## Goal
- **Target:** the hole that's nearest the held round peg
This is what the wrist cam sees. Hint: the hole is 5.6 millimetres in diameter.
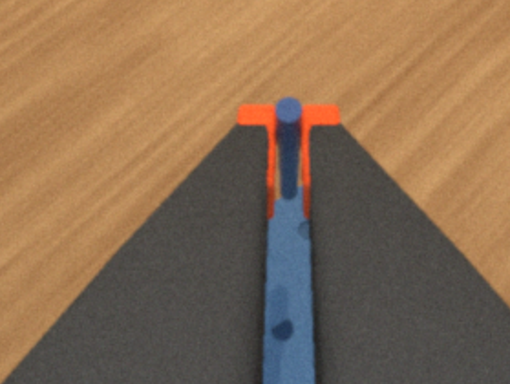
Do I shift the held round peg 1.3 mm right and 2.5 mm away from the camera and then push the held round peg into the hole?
No. That move goes the wrong way. Tilt the held round peg's back end 5 deg left and 10 deg away from the camera, pivoting on its tip. Shift the held round peg 1.3 mm right and 2.5 mm towards the camera. Then slide it straight in.
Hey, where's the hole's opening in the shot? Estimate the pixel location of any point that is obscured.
[308, 229]
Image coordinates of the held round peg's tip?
[288, 191]
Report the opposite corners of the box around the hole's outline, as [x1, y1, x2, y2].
[298, 220, 318, 239]
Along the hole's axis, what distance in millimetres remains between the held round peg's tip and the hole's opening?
23.7 mm
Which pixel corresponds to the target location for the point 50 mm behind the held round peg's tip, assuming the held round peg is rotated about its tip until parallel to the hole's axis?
[250, 87]
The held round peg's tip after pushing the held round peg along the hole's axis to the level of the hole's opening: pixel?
[300, 223]
